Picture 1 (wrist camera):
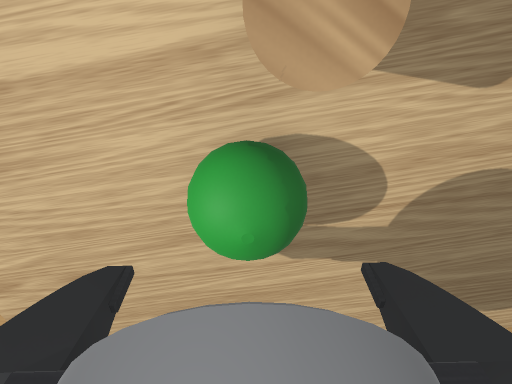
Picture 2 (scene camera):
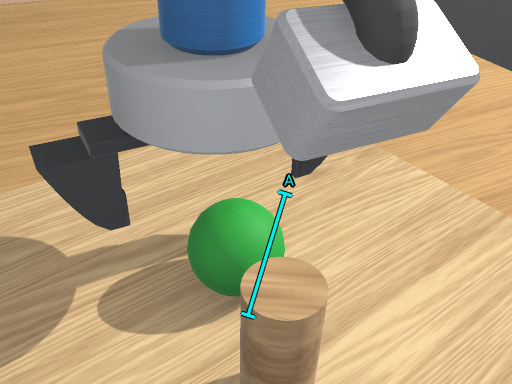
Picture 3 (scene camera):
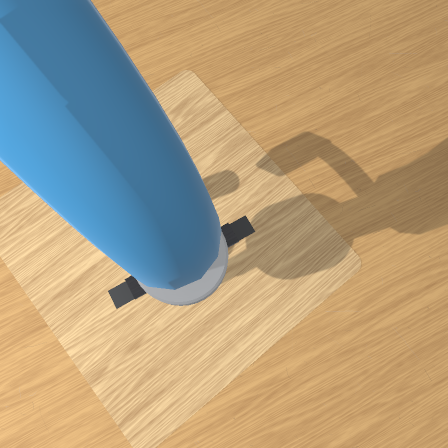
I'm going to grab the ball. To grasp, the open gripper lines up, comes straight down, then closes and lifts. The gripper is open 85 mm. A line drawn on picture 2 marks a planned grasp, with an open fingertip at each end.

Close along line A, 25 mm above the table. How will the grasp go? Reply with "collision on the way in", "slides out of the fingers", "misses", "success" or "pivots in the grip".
collision on the way in
